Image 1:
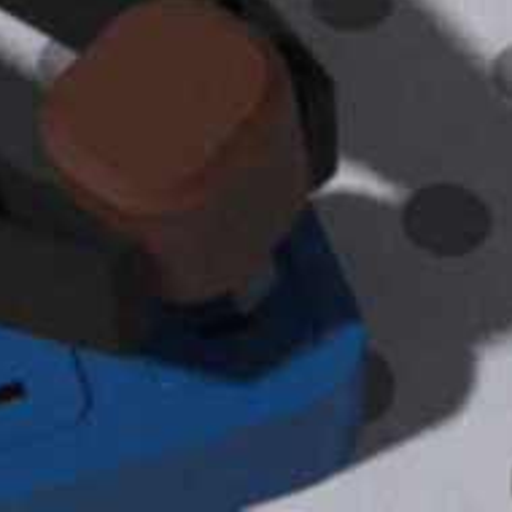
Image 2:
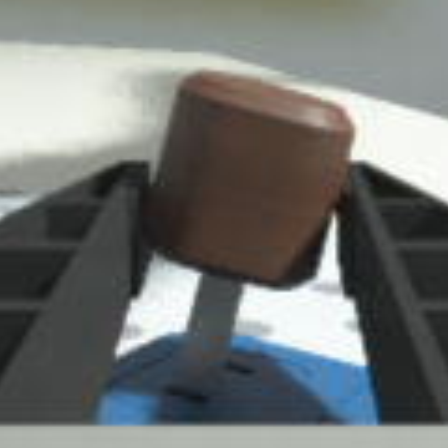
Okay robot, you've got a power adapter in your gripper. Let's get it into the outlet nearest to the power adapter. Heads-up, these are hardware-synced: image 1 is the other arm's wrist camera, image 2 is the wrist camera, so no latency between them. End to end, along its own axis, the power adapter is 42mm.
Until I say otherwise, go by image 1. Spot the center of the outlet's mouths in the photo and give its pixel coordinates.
[210, 285]
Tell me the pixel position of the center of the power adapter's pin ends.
[219, 267]
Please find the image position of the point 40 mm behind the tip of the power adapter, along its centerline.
[163, 99]
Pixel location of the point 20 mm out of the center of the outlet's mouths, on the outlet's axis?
[206, 187]
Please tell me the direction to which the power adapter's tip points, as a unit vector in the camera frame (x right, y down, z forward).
[0.14, 0.61, 0.78]
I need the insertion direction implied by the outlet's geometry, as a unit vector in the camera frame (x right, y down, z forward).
[0.00, 0.72, 0.70]
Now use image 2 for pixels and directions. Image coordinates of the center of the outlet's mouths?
[210, 380]
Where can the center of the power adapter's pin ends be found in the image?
[197, 368]
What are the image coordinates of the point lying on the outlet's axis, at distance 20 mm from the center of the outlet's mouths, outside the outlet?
[219, 243]
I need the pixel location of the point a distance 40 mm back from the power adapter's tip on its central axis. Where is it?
[268, 102]
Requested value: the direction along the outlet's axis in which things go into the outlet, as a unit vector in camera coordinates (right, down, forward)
[-0.06, 1.00, 0.02]
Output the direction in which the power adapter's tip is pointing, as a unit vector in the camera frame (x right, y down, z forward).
[-0.25, 0.97, 0.03]
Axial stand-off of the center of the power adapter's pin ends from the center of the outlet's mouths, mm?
1.6 mm
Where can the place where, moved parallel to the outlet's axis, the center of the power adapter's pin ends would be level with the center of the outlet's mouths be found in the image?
[197, 380]
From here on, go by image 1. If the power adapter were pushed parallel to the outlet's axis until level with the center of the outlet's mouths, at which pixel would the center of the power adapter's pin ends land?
[219, 274]
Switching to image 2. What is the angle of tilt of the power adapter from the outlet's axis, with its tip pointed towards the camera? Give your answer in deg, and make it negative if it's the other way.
-1
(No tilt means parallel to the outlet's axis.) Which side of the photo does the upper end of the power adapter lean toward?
The right.
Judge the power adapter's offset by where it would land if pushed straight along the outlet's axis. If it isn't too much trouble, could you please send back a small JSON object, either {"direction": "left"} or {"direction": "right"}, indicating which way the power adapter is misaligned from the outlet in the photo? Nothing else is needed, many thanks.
{"direction": "left"}
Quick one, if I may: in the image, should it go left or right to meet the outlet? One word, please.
right
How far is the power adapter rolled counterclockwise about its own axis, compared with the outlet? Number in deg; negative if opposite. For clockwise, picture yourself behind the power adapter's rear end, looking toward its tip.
+29
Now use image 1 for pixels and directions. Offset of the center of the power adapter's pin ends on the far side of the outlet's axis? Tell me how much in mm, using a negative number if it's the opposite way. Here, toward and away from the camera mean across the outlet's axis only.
+1.6
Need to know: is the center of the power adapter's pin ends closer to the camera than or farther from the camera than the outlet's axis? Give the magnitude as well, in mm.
Farther, 1.6 mm
